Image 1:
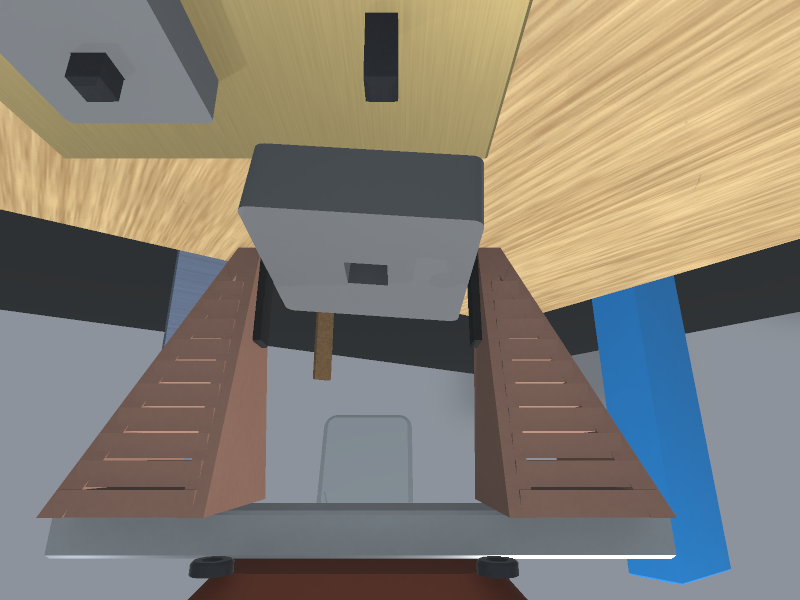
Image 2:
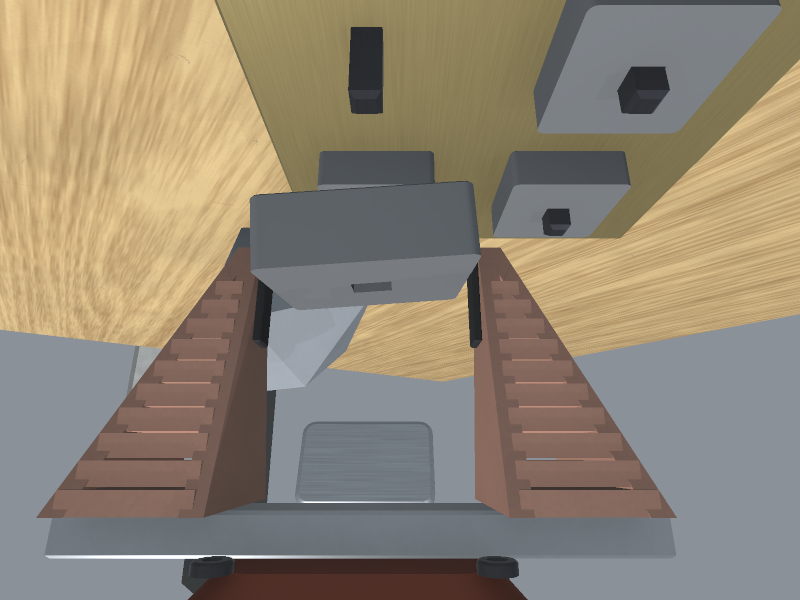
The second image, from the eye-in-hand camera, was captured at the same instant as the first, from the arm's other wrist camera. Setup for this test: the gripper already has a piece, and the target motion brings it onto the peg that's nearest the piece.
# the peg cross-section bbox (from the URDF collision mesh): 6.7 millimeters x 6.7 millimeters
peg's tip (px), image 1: [381, 94]
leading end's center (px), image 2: [368, 226]
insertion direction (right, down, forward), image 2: [0.00, -0.95, 0.32]
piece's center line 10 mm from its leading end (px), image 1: [367, 265]
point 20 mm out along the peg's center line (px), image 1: [379, 181]
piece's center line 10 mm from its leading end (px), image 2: [371, 277]

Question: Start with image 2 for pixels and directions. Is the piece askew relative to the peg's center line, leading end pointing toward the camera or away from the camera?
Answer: toward

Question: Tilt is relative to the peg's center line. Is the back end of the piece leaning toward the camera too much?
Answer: No
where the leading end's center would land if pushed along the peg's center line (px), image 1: [375, 94]
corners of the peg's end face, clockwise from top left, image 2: [354, 98], [376, 98], [377, 113], [356, 113]
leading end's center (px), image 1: [373, 217]

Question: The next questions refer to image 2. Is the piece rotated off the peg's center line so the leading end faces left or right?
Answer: left

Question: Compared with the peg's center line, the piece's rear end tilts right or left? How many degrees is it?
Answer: 5° right
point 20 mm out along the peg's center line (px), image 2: [363, 191]
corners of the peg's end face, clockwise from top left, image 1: [369, 86], [392, 86], [392, 102], [370, 102]

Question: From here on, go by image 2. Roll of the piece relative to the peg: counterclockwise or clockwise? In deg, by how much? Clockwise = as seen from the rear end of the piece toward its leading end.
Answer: 0°
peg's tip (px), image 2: [365, 106]

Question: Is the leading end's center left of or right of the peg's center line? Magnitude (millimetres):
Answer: 1.1 mm right

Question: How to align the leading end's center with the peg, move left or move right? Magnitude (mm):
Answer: 1.1 mm left
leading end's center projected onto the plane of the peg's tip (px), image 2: [371, 106]
